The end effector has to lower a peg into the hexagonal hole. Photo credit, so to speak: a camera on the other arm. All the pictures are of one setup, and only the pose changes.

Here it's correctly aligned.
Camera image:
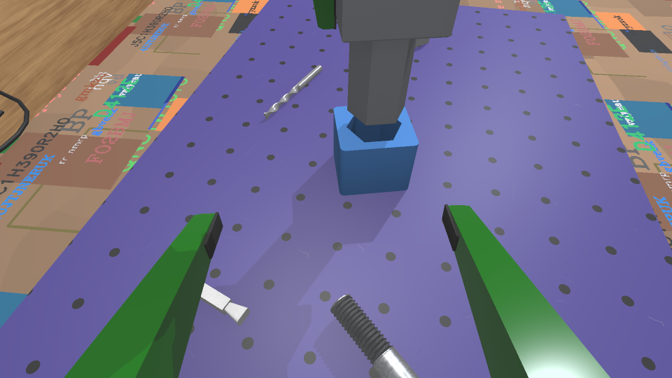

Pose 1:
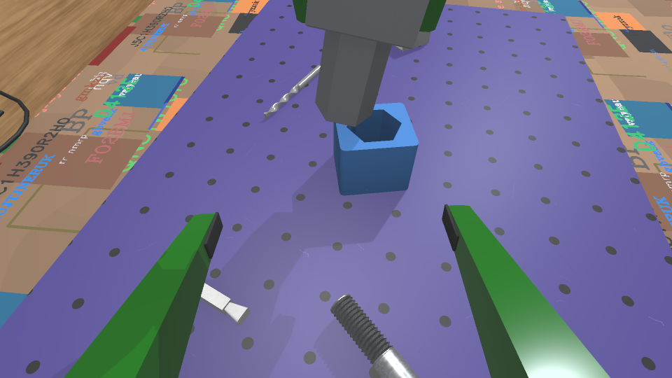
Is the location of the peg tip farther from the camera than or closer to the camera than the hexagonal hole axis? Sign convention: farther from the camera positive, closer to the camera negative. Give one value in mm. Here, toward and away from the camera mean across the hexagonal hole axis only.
-2
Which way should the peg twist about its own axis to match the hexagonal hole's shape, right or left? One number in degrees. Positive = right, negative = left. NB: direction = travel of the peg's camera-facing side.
14
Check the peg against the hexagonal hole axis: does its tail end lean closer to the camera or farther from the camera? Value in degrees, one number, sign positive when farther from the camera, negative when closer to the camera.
2
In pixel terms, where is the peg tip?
(343, 109)
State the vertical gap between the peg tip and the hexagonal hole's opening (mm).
11

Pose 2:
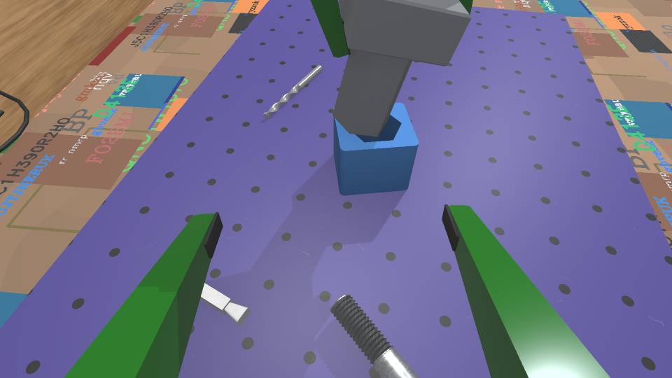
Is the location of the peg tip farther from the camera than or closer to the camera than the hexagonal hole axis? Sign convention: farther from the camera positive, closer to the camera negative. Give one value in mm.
-2
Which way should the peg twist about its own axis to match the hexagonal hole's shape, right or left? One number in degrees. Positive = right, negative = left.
2
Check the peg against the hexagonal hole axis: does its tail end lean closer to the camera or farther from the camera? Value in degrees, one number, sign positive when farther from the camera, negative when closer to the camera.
2
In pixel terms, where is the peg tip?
(359, 119)
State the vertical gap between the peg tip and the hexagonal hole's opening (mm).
4

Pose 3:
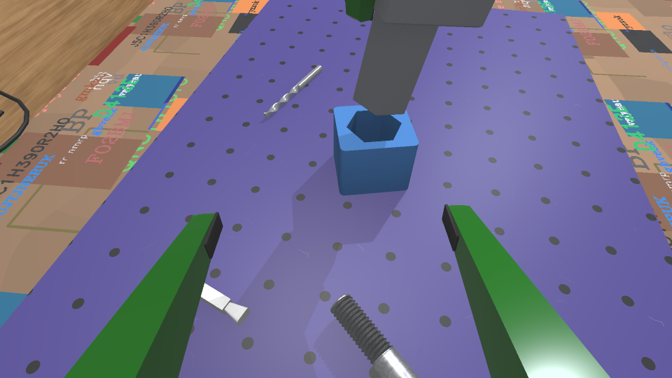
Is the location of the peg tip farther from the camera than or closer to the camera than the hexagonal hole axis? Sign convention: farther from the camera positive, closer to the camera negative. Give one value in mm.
-1
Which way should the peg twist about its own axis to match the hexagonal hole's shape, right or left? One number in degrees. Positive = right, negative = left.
-11
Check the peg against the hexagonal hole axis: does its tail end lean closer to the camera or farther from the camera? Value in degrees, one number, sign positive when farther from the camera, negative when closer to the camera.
2
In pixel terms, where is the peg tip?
(380, 99)
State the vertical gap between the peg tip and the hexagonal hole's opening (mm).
18

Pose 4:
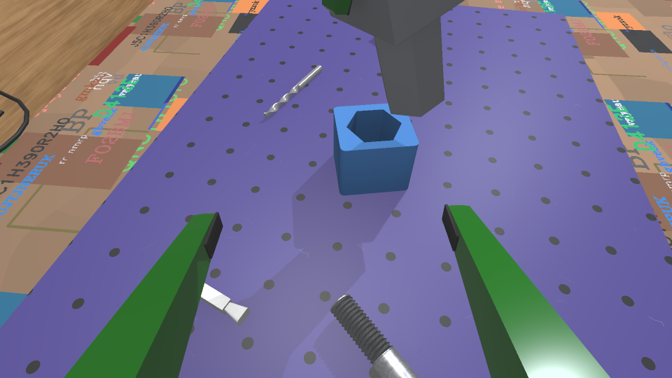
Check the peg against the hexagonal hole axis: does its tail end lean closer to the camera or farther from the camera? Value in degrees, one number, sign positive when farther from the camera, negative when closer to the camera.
-6
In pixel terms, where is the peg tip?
(414, 98)
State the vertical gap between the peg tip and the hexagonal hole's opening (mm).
20

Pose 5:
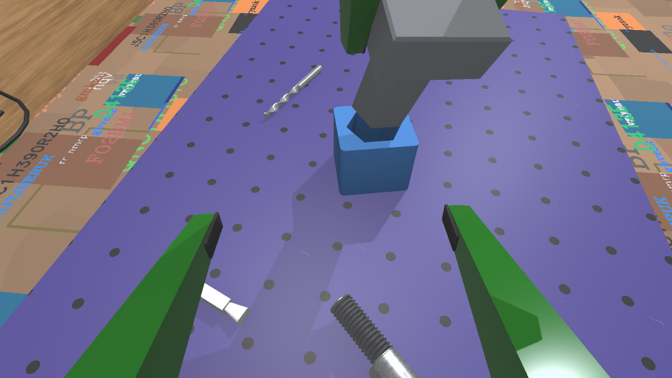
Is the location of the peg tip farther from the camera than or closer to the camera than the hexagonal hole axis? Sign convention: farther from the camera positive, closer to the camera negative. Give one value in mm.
-1
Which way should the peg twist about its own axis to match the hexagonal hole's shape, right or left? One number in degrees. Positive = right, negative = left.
-5
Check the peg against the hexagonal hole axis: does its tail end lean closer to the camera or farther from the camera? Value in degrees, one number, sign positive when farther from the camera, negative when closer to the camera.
-18
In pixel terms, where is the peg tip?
(379, 105)
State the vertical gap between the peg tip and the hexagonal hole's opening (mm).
14

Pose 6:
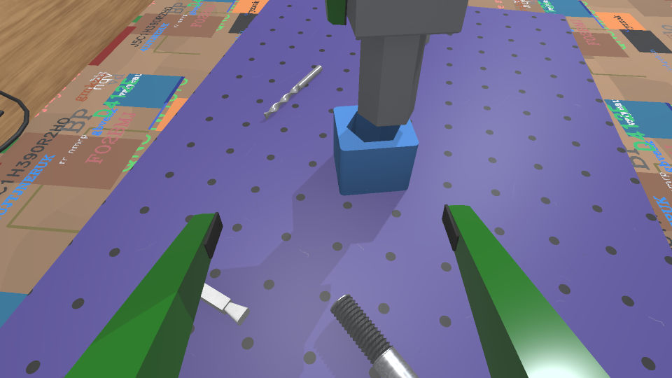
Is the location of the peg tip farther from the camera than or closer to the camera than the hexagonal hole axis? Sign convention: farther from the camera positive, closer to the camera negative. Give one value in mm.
1
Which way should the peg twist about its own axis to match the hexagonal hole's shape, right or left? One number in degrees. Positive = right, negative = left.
0
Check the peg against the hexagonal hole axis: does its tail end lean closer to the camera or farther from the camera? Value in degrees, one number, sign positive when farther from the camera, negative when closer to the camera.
5
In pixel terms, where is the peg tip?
(385, 112)
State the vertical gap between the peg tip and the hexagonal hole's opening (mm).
9
